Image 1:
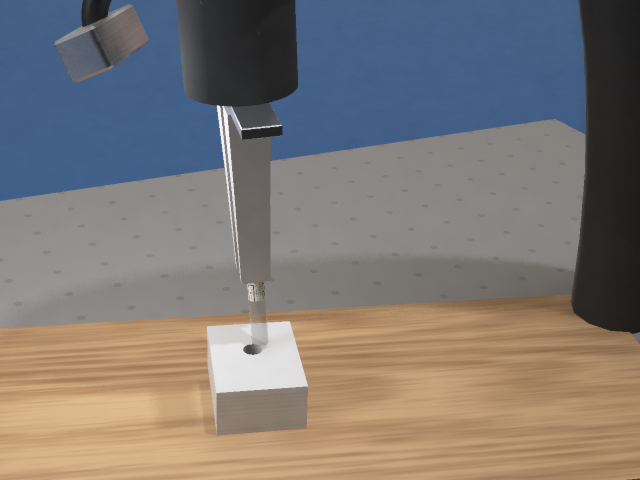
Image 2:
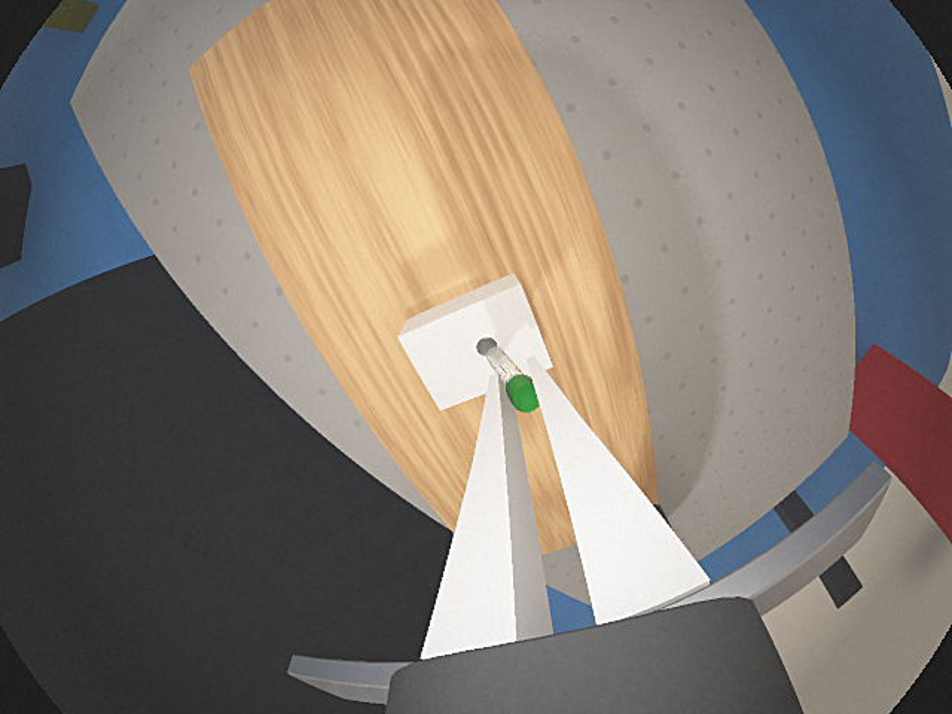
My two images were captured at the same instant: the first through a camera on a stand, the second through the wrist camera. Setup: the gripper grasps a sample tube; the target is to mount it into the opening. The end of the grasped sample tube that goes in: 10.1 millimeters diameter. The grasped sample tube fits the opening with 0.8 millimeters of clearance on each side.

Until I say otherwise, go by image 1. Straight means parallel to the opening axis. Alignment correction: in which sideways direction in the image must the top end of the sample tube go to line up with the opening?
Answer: Right
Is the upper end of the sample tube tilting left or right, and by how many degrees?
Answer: Left, 5 degrees
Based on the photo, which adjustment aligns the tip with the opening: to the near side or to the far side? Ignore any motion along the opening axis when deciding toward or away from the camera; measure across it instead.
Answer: near side
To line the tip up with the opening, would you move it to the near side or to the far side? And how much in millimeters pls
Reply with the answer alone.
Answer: near side, 3 mm
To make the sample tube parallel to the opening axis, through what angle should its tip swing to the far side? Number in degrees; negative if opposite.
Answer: 11
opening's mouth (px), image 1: [252, 349]
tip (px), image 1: [260, 343]
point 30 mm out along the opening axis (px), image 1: [253, 306]
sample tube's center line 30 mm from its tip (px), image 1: [256, 296]
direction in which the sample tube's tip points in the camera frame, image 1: [0.06, 0.96, 0.27]
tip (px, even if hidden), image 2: [494, 354]
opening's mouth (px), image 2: [486, 347]
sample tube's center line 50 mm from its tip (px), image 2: [521, 390]
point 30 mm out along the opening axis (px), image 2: [489, 372]
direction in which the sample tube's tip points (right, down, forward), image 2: [-0.17, -0.30, 0.94]
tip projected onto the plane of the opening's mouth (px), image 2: [494, 352]
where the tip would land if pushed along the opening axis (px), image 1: [260, 346]
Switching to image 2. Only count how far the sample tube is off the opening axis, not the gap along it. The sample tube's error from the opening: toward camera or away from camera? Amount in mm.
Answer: Away from camera, 4 mm.
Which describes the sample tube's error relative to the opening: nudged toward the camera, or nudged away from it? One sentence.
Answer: It's nudged away from the camera.
